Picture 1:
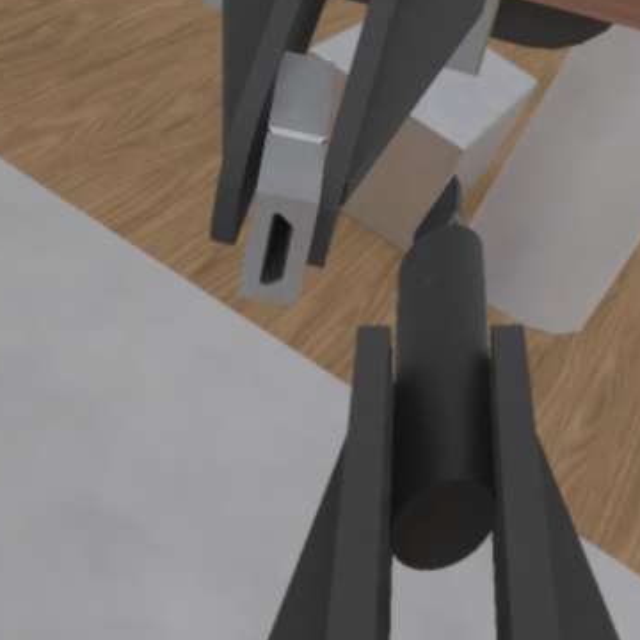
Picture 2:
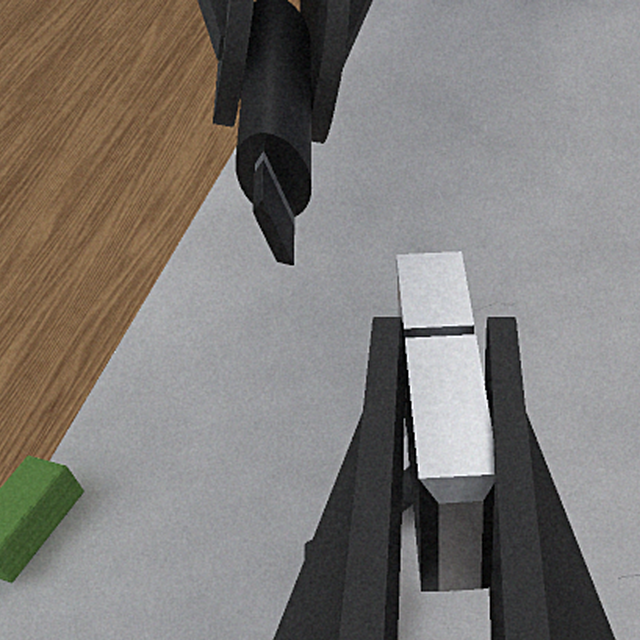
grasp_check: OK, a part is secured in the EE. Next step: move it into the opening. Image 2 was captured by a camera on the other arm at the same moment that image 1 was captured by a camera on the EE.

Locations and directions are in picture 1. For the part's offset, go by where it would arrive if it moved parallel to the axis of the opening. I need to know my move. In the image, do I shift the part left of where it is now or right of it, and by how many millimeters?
Left of it, 16 mm

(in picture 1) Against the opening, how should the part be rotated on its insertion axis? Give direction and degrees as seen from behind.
Anticlockwise 17°

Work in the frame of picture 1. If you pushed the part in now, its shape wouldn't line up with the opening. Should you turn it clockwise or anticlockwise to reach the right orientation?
Turn it anticlockwise.

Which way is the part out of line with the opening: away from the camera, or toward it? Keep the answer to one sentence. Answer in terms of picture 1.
It is out of line toward the camera.

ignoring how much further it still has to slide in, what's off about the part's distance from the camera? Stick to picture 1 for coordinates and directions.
it's too close
